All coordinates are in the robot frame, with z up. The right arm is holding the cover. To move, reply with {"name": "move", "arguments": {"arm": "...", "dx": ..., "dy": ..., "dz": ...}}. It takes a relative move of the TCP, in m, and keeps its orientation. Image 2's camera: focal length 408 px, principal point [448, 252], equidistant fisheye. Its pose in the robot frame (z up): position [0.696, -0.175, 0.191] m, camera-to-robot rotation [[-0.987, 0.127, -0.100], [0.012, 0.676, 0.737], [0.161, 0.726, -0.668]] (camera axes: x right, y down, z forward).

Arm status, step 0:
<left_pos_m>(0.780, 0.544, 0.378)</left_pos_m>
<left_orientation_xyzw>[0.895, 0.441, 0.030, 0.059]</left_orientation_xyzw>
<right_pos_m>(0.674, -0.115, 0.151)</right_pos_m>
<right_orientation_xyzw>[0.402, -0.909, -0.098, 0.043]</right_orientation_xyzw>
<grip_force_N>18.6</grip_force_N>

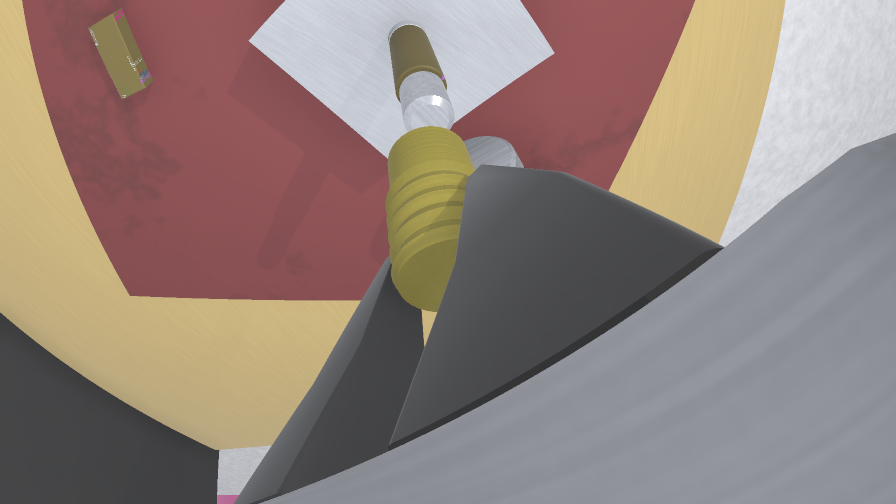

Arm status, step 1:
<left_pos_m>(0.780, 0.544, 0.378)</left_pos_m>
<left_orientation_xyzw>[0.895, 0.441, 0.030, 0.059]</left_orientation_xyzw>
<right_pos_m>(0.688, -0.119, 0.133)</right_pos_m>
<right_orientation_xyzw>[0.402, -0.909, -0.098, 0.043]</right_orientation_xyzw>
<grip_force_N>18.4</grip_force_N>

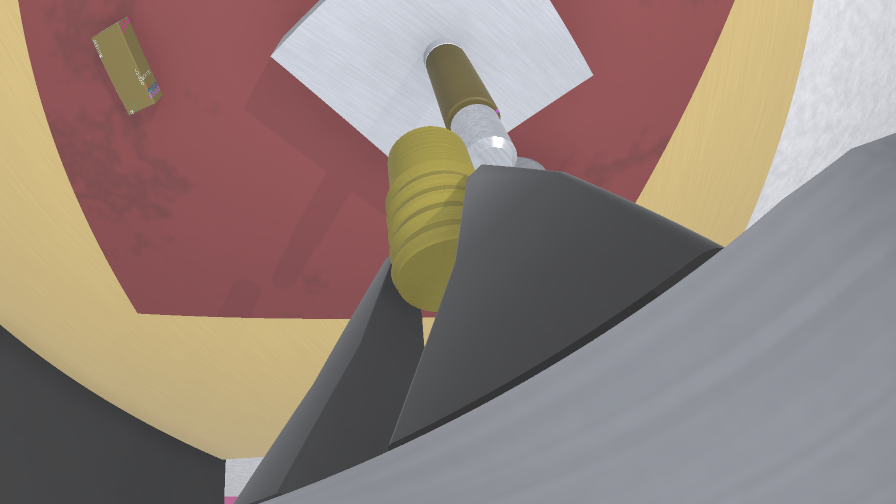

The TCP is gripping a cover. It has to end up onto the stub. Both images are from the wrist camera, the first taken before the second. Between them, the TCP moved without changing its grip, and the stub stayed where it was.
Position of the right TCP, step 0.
(0.674, -0.115, 0.151)
